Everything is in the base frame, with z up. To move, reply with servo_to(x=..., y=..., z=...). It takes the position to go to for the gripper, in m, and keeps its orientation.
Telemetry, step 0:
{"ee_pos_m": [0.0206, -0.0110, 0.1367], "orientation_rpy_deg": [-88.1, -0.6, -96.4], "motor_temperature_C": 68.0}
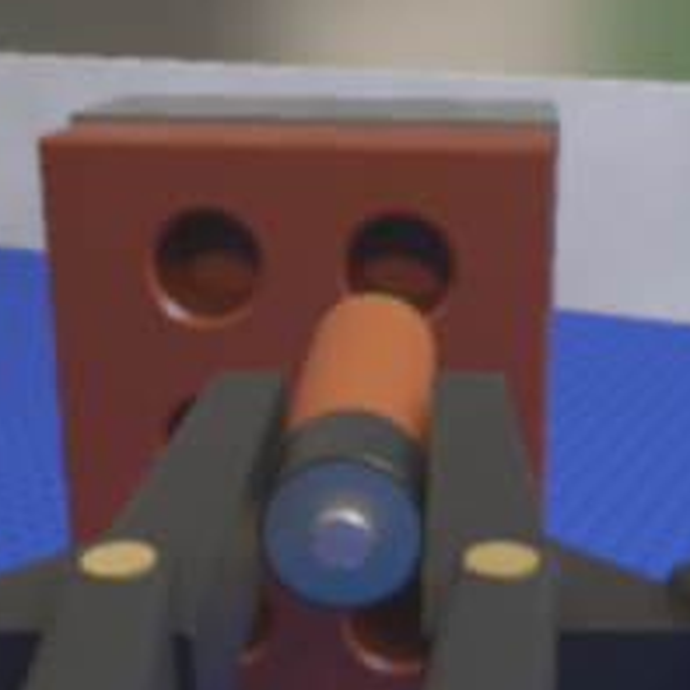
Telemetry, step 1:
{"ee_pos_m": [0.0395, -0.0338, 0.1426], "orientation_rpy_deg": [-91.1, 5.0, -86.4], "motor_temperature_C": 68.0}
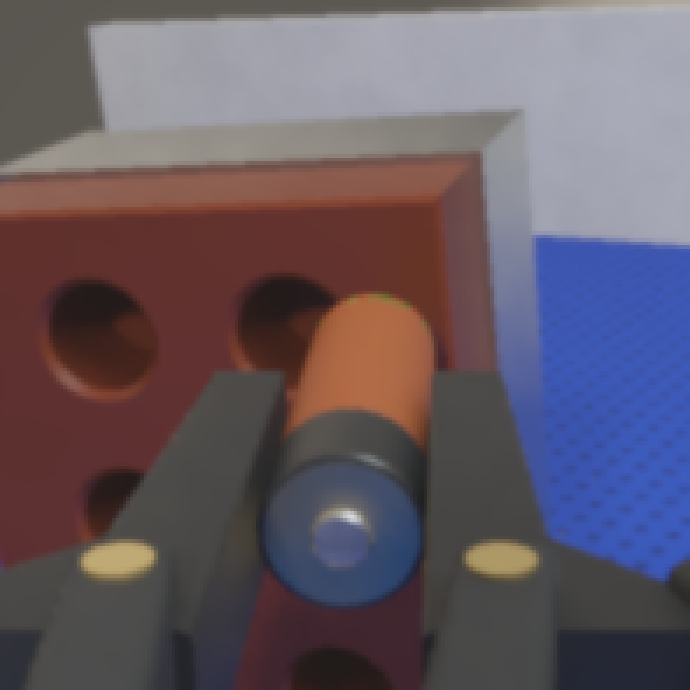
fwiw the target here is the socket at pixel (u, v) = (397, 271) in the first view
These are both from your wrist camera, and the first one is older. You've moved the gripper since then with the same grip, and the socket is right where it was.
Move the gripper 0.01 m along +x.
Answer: servo_to(x=0.0495, y=-0.0338, z=0.1426)
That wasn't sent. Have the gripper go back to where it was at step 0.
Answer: servo_to(x=0.0206, y=-0.0110, z=0.1367)
